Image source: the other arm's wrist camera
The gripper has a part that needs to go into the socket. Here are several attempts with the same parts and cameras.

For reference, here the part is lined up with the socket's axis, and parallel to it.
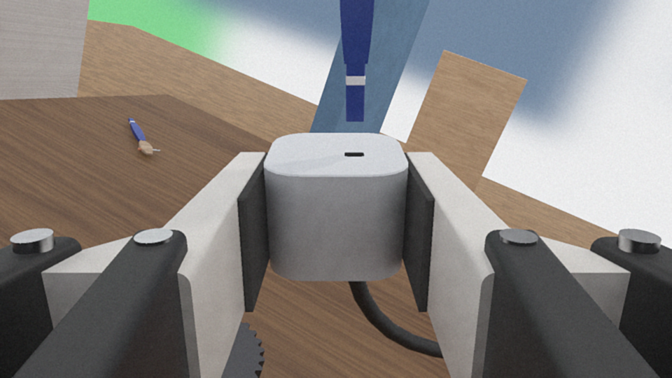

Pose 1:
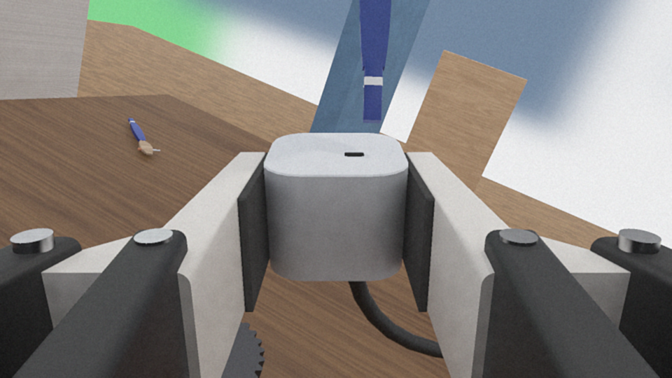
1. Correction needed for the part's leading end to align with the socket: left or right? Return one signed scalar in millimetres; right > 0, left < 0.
-3.8

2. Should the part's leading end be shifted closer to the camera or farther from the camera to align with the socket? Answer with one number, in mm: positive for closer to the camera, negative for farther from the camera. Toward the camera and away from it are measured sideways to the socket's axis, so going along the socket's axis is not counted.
0.3

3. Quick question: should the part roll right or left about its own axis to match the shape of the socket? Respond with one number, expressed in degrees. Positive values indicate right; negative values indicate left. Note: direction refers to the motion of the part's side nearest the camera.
1

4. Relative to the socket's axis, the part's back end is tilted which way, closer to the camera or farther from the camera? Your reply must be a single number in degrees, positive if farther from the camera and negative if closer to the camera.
29

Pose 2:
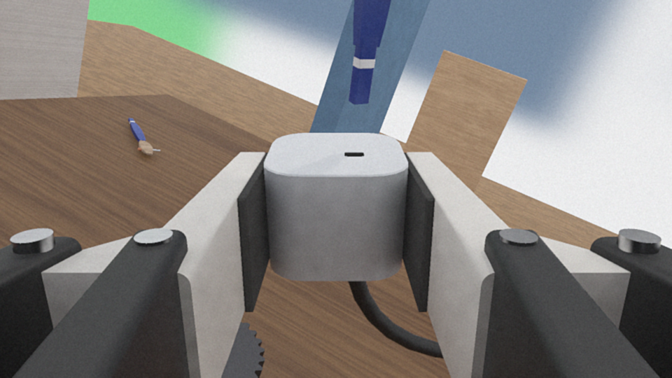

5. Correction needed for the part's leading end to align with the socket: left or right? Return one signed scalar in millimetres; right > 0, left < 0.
-0.8

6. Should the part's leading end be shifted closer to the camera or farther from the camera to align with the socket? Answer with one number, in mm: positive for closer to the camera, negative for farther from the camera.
1.8

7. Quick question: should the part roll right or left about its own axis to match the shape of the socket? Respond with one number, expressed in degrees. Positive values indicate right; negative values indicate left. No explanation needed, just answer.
-30

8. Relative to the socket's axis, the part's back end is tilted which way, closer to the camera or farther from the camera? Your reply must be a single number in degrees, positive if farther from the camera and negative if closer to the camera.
-7

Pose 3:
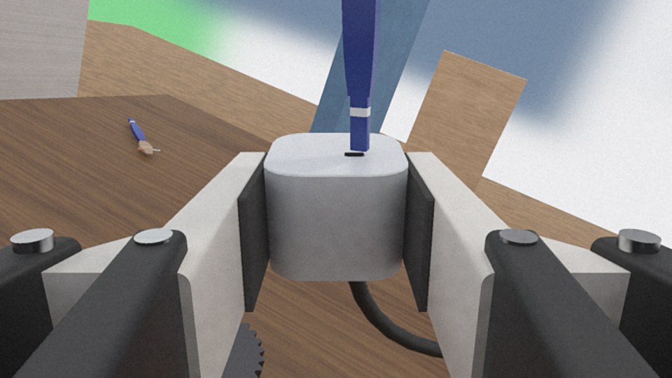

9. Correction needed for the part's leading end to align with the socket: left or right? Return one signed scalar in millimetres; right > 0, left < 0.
-1.2

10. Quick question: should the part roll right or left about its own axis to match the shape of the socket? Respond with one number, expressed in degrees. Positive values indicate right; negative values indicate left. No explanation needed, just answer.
22

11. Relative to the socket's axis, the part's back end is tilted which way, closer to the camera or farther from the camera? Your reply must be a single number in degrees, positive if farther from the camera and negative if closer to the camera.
0

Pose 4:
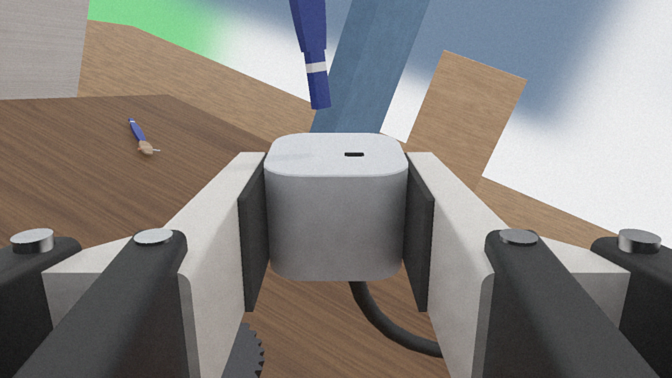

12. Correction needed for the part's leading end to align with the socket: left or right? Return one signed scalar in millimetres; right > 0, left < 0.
7.4

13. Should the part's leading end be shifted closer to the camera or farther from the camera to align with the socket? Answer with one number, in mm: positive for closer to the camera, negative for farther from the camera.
1.3

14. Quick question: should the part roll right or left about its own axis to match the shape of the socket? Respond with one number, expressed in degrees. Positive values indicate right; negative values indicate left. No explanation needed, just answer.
-35

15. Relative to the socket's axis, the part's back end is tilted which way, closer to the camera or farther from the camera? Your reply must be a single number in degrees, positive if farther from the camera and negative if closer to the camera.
5

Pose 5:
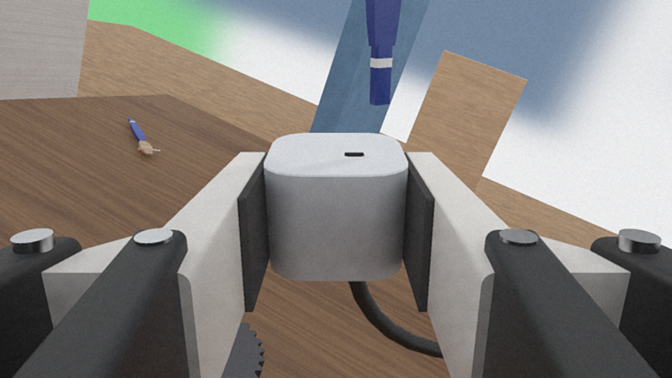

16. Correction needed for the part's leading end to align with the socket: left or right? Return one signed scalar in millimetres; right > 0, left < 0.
-5.4

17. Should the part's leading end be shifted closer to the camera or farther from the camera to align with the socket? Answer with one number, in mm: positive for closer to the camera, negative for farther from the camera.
0.9

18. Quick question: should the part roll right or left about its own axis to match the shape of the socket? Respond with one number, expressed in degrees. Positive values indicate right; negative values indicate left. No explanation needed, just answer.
-29

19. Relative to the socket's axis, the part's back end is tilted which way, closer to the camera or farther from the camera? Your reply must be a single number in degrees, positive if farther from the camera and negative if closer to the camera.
0

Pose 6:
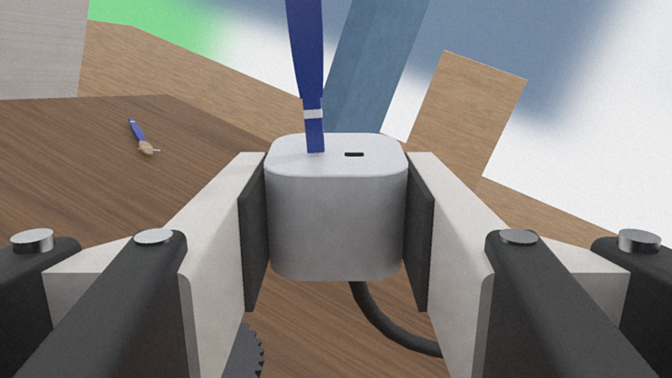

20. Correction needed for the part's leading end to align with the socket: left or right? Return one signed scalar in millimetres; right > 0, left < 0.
8.7

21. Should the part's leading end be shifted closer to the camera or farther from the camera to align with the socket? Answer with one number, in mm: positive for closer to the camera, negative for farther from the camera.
0.2

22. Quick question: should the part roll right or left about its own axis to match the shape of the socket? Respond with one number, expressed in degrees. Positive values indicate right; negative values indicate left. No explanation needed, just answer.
0

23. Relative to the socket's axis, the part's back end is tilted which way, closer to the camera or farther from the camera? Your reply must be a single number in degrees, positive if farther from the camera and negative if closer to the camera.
2
